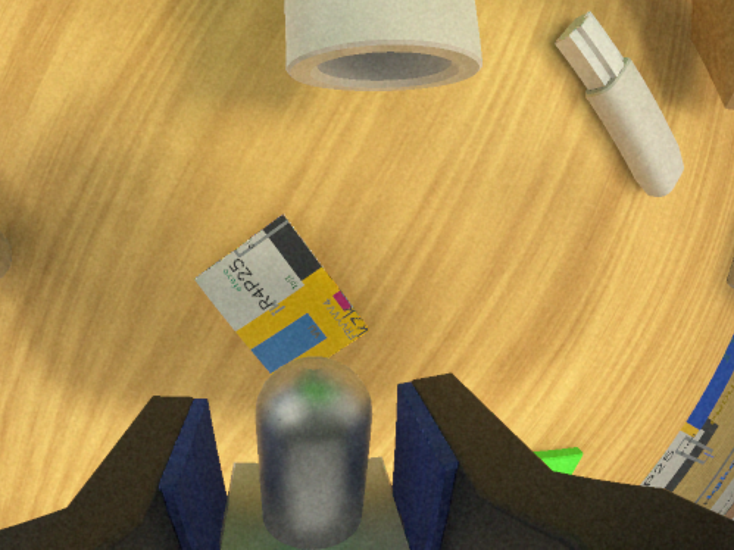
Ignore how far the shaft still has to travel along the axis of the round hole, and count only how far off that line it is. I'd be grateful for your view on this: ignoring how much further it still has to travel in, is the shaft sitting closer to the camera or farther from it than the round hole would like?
closer
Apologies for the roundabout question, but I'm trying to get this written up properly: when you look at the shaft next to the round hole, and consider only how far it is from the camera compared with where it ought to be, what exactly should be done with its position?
Move it farther from the camera
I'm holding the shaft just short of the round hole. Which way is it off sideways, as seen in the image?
Left.
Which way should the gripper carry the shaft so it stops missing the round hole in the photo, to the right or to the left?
It should carry it to the right.
